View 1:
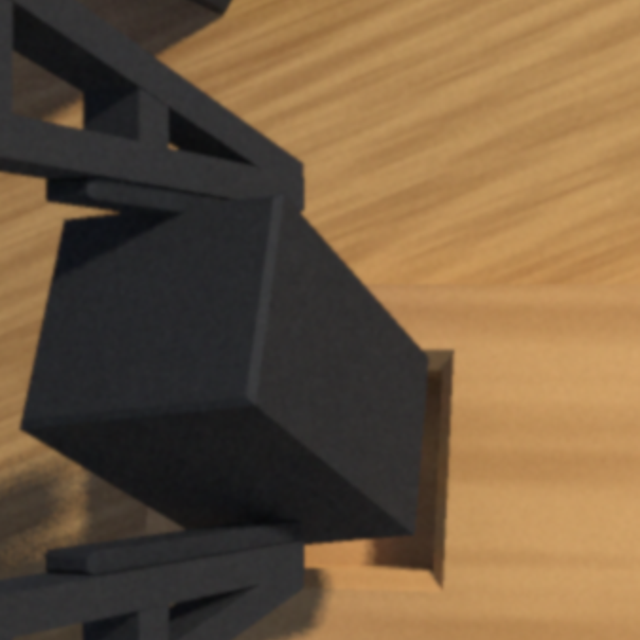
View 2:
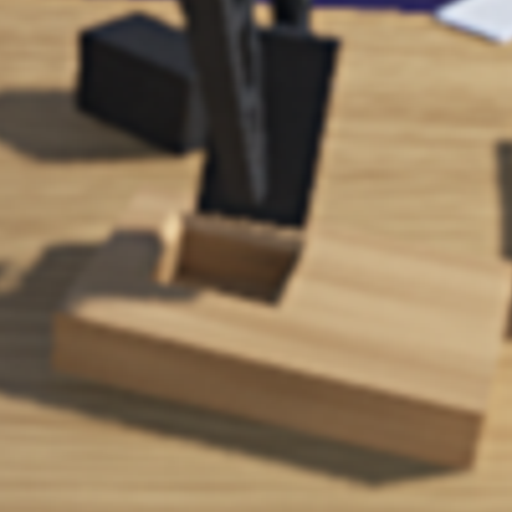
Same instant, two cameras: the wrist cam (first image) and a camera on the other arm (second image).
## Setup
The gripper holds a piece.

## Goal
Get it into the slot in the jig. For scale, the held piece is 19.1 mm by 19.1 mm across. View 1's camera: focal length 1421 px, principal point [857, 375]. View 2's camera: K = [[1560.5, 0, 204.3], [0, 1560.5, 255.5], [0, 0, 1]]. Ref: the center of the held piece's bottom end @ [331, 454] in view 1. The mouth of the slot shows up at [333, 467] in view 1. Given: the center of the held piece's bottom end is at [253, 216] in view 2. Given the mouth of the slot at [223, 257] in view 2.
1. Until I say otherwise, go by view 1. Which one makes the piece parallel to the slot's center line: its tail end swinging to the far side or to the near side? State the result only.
Near side

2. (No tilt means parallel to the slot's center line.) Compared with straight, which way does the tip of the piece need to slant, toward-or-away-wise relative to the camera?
Away from the camera

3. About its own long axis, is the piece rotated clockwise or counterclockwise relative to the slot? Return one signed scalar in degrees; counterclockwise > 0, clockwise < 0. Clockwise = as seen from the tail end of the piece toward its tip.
7

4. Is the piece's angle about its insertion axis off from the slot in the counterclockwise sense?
Yes.

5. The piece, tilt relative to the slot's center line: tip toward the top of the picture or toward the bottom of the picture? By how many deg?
Down, 19°

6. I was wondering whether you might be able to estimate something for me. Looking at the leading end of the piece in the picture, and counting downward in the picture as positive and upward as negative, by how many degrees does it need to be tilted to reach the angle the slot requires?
-19°

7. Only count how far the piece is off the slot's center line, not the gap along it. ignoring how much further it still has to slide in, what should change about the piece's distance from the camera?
make it farther

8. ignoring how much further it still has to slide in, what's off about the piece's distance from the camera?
it's too close

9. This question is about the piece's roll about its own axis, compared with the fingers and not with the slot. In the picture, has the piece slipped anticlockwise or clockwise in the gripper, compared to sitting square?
anticlockwise

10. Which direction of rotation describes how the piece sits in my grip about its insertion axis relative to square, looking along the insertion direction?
Counterclockwise
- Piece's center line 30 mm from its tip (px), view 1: [166, 316]
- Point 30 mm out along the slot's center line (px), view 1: [166, 456]
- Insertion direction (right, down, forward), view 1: [0.11, 0.10, 0.99]
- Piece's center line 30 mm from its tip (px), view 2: [284, 41]
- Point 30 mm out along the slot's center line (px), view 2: [243, 99]
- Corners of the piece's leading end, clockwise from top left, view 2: [207, 199], [307, 217], [302, 234], [195, 214]
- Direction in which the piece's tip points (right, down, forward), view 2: [-0.17, 0.97, 0.19]
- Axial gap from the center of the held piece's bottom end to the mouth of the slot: 9 mm
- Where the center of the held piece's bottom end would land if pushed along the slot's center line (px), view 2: [247, 259]
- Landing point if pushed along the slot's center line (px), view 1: [370, 458]

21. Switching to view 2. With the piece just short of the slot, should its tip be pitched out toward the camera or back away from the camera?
Back away from the camera

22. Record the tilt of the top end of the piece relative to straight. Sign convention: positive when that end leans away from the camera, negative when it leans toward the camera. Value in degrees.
19°

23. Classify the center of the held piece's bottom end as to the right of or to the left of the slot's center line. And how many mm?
Right, 4 mm

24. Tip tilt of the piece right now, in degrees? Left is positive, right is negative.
+3°

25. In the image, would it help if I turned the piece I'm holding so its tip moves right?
Yes
